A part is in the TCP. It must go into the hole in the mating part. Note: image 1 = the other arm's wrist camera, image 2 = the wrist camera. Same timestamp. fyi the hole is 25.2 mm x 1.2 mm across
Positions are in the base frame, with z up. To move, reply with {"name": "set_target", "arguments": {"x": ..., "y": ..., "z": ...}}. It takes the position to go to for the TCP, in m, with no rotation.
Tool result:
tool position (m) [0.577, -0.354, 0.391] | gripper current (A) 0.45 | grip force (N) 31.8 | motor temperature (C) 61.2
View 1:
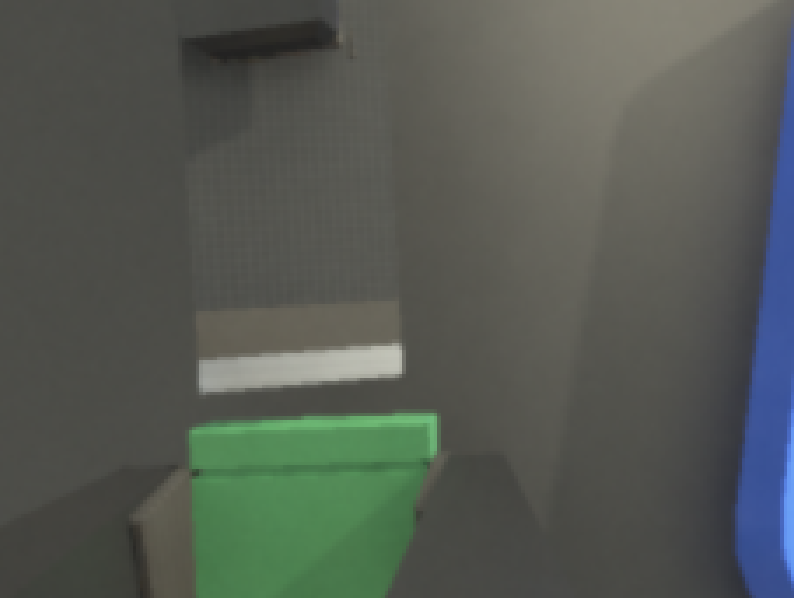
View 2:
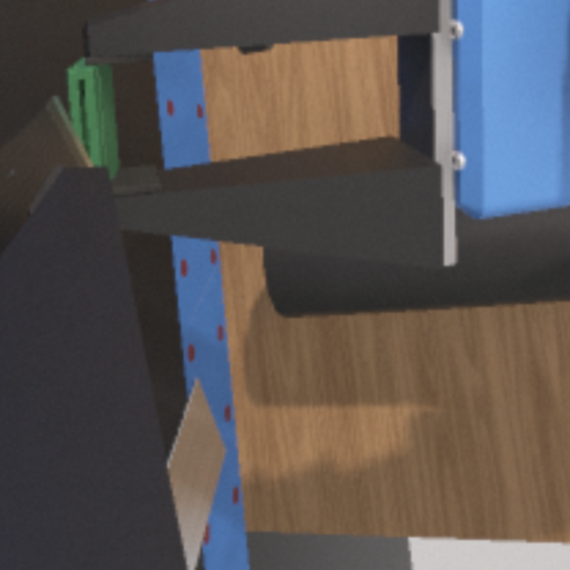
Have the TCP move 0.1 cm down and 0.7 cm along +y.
{"name": "set_target", "arguments": {"x": 0.577, "y": -0.347, "z": 0.390}}
